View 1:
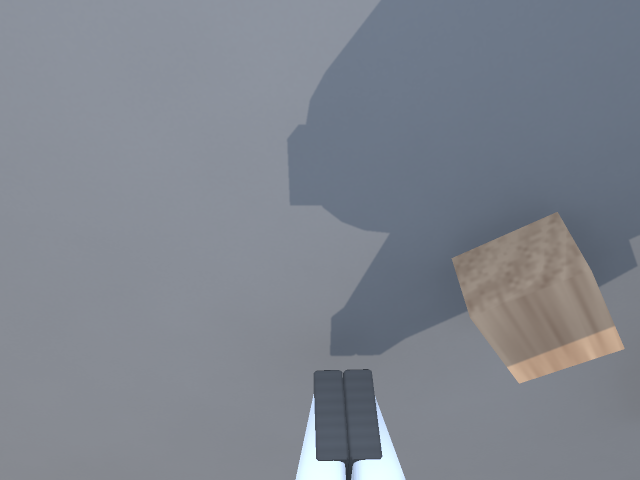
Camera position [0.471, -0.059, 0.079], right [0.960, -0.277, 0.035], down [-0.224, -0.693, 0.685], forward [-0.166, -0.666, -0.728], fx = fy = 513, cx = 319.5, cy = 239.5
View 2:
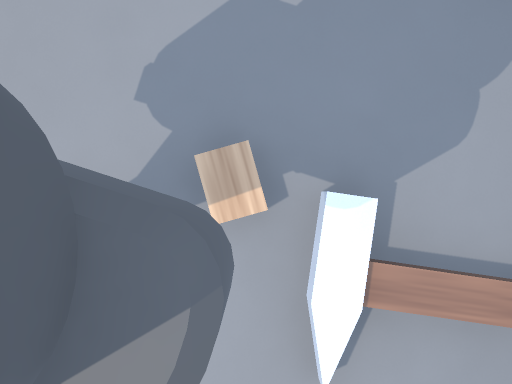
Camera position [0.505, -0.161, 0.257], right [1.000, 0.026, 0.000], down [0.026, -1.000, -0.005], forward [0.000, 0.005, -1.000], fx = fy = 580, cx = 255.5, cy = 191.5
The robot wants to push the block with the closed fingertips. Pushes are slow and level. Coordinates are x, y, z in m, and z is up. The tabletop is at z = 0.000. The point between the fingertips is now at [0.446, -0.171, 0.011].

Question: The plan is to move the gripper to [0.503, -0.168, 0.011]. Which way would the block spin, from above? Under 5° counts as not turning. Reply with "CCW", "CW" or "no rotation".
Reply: CCW
